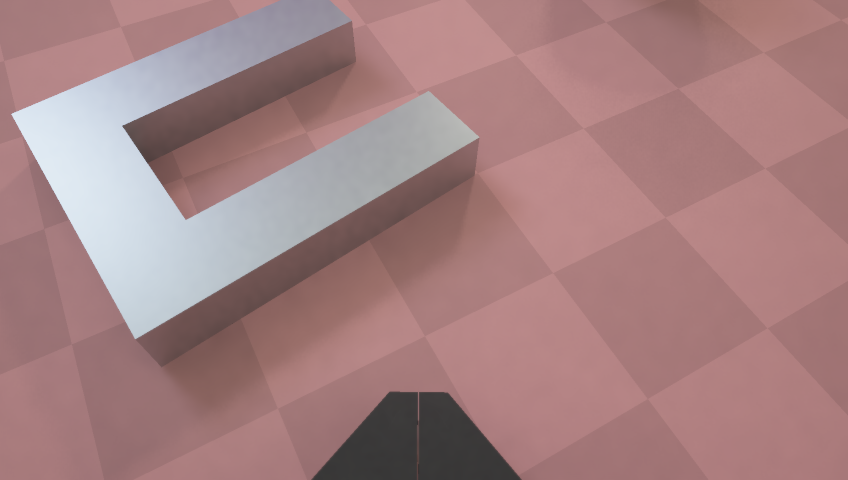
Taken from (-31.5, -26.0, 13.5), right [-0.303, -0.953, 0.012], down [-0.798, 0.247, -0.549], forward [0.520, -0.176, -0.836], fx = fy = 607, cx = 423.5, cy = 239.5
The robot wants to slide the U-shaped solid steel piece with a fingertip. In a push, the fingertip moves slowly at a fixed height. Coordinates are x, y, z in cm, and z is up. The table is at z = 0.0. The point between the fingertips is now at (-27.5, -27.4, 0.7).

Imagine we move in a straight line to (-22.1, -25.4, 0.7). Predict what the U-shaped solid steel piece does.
It slides along with almost no turn.
